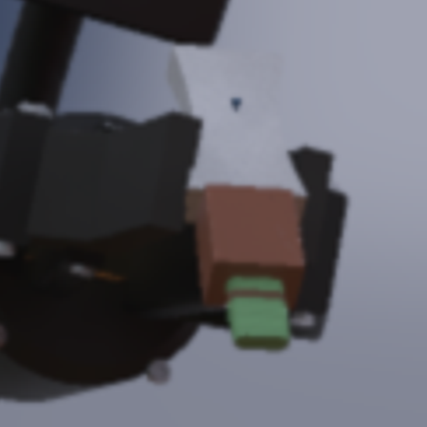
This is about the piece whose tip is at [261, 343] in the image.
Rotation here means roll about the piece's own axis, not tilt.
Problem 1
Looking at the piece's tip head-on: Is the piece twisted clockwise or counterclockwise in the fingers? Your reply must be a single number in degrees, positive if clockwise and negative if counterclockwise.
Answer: -13
